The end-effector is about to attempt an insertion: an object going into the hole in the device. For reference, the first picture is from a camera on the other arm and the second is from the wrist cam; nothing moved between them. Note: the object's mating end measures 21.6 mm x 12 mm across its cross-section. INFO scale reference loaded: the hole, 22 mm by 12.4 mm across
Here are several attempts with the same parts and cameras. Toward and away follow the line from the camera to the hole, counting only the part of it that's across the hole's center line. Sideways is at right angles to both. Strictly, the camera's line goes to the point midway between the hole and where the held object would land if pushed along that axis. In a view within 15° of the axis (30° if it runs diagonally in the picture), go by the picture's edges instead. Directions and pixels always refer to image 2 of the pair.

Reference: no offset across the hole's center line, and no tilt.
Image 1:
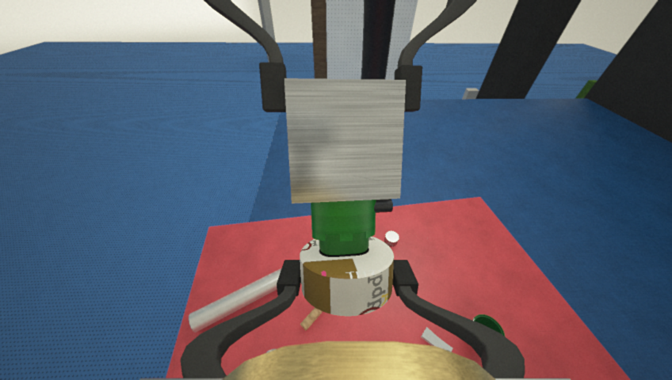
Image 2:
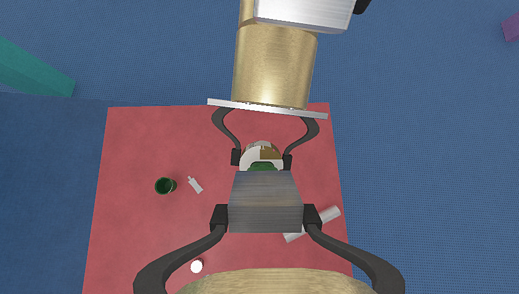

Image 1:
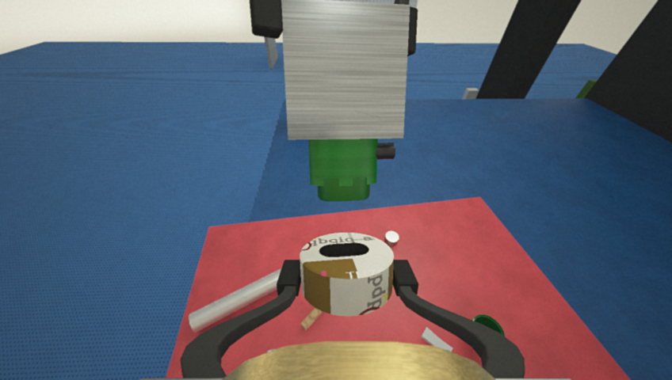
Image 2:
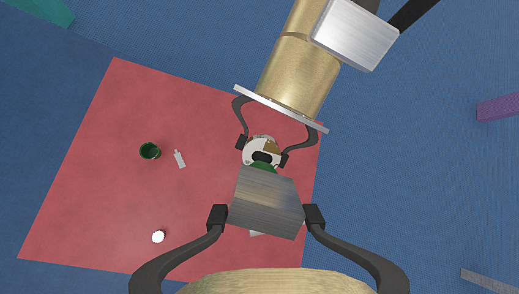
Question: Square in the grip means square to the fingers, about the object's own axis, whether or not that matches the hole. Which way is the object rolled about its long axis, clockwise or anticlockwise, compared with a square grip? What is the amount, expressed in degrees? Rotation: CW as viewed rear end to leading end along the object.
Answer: 18° clockwise
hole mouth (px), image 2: (262, 157)
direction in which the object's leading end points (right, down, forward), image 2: [0.00, -0.33, 0.94]

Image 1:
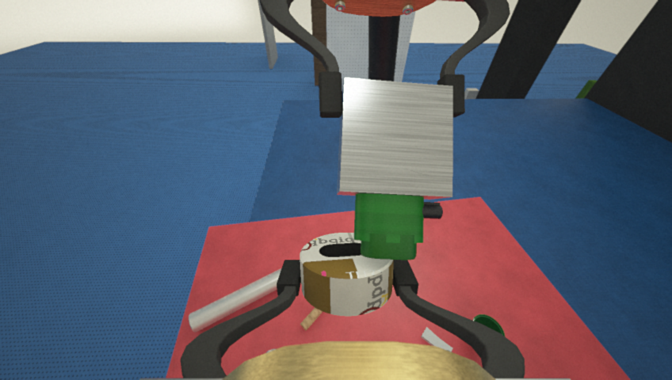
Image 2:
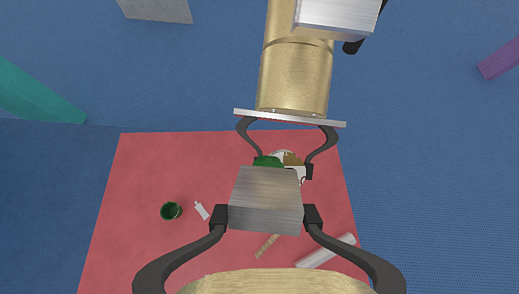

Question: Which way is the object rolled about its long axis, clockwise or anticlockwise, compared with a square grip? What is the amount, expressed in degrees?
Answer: 3° clockwise
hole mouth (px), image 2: (285, 174)
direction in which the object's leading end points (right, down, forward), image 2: [0.08, -0.43, 0.90]

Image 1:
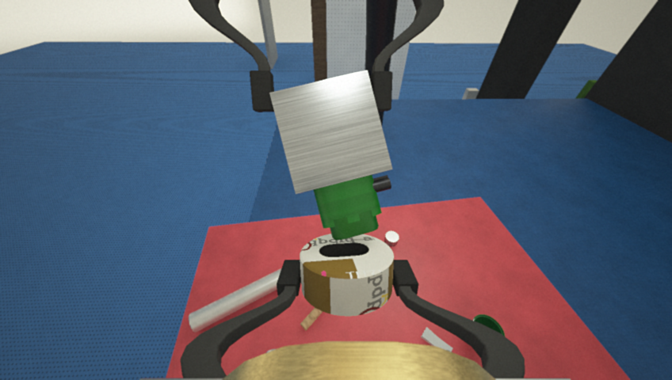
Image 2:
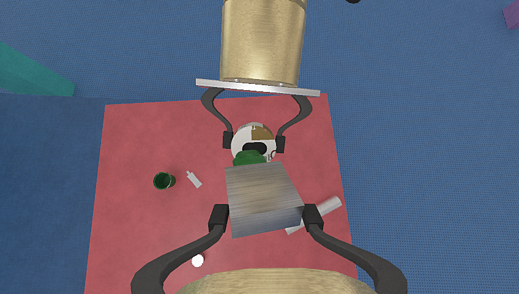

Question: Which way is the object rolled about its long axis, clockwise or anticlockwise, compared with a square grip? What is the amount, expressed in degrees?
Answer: 1° clockwise
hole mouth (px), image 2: (254, 148)
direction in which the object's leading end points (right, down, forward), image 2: [-0.23, -0.52, 0.82]
